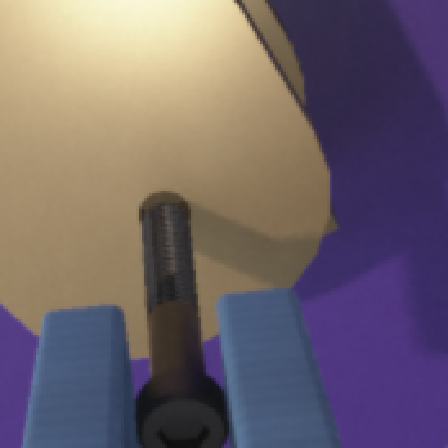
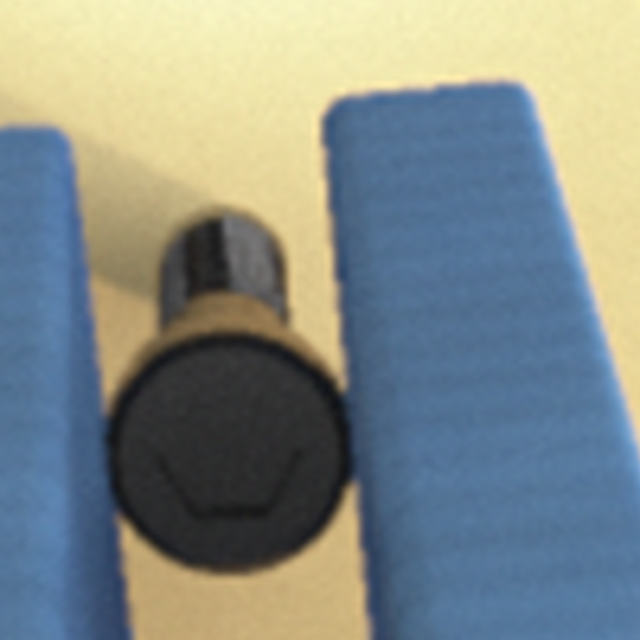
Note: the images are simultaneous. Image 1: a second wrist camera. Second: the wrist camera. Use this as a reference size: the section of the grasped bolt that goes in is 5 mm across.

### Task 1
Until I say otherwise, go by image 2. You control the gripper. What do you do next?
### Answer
It's lined up and straight, so guide it straight in.
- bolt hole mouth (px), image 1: (164, 214)
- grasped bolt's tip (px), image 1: (165, 223)
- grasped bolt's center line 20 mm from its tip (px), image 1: (174, 331)
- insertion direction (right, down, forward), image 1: [-0.11, -0.62, 0.78]
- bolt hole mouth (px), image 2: (222, 271)
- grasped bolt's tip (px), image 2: (222, 277)
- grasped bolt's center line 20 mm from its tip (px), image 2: (226, 368)
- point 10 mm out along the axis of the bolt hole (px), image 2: (224, 313)
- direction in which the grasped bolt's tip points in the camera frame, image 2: [-0.08, -0.23, 0.97]
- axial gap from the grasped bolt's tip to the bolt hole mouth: 1.7 mm
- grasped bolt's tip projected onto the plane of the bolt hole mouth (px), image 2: (222, 270)
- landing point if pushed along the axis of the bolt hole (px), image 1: (164, 214)
